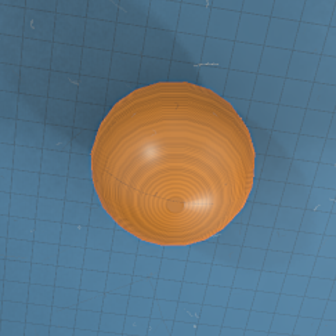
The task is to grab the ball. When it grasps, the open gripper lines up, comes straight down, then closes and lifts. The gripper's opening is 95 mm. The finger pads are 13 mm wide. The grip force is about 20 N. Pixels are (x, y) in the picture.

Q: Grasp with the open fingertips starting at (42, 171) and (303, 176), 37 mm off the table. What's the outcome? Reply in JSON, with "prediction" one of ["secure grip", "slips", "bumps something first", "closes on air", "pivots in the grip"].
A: {"prediction": "secure grip"}
